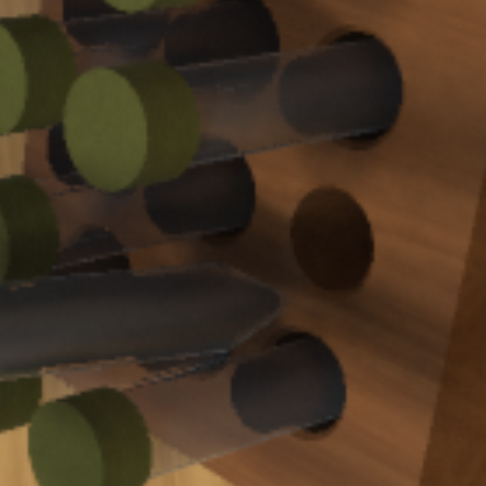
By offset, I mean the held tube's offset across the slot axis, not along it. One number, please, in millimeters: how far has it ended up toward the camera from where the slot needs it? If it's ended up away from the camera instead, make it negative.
-2.8 mm
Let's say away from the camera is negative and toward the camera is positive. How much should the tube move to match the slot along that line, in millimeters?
+2.8 mm
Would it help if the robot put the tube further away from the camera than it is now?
No
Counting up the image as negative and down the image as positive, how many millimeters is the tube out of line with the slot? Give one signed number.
+4.3 mm
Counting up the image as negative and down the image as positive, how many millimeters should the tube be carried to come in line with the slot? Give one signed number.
-4.3 mm
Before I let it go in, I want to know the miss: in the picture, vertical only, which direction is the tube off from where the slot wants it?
Down
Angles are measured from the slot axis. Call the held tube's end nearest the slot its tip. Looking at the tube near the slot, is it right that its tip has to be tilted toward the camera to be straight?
No
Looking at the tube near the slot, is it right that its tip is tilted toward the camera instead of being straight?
Yes
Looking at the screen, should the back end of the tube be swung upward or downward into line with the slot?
downward
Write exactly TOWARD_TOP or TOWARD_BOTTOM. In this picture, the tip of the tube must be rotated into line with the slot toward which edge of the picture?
TOWARD_TOP
